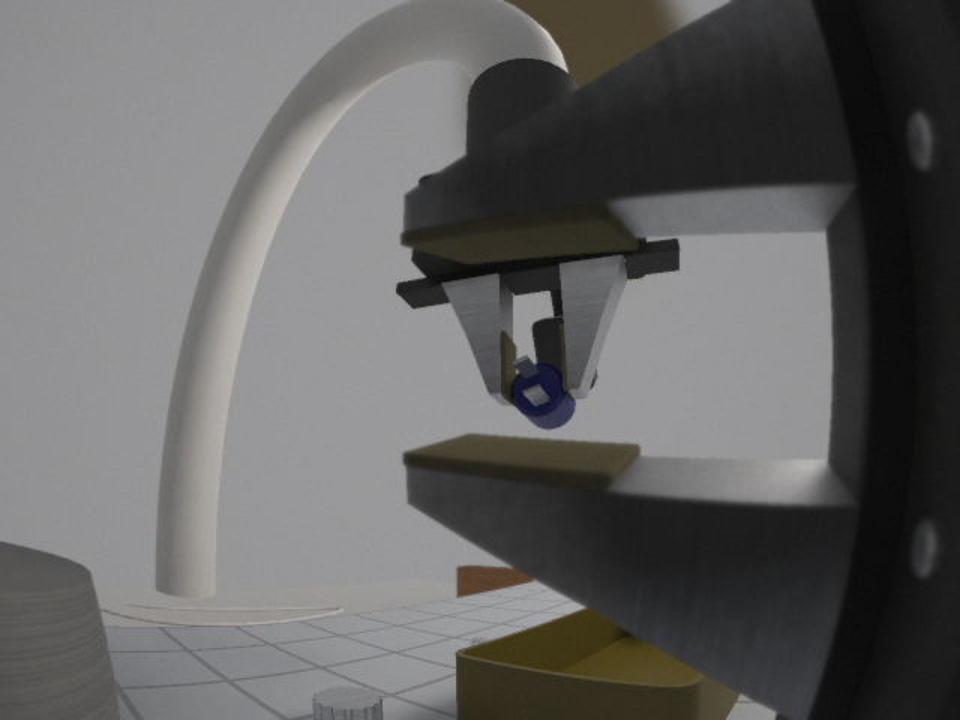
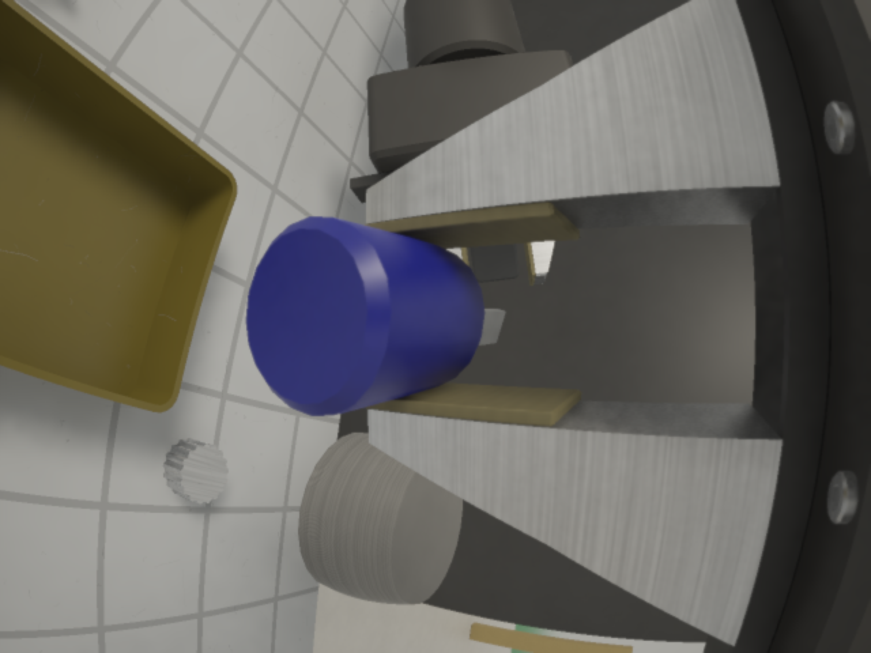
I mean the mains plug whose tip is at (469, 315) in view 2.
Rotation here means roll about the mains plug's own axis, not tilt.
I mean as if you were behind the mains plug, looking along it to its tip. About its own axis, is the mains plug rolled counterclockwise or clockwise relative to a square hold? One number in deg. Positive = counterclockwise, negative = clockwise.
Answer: -18

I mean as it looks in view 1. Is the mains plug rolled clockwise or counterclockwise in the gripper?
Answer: Counterclockwise

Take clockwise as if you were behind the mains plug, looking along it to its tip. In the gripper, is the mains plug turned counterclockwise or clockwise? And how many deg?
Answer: Clockwise, 18°

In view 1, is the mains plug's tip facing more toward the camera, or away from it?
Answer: Toward
